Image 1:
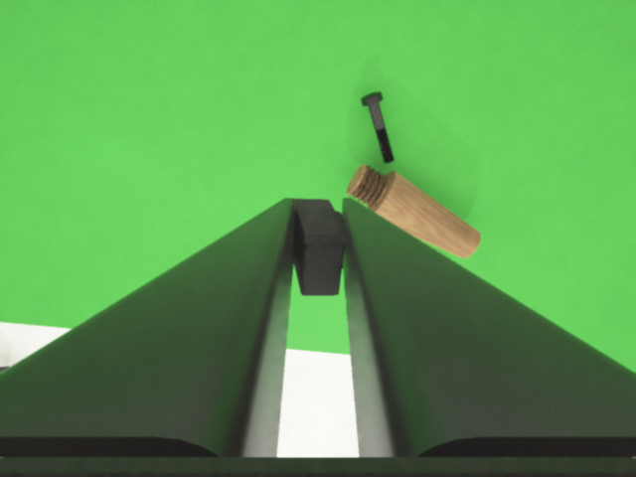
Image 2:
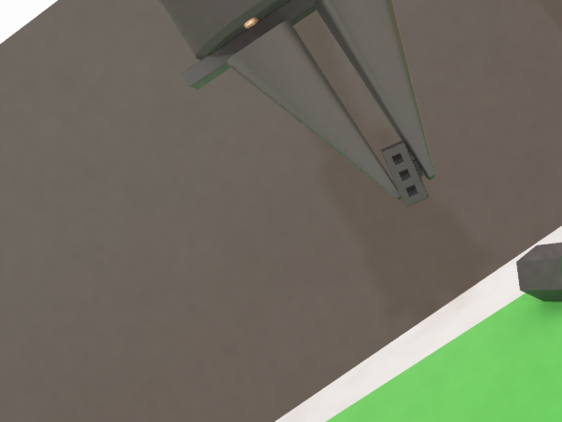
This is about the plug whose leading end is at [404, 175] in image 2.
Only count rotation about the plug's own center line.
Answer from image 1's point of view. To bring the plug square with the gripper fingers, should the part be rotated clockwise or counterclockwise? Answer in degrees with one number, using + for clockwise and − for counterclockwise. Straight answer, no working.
+9

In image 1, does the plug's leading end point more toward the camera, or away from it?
away

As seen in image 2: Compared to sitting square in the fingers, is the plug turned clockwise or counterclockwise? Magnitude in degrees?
clockwise, 9°
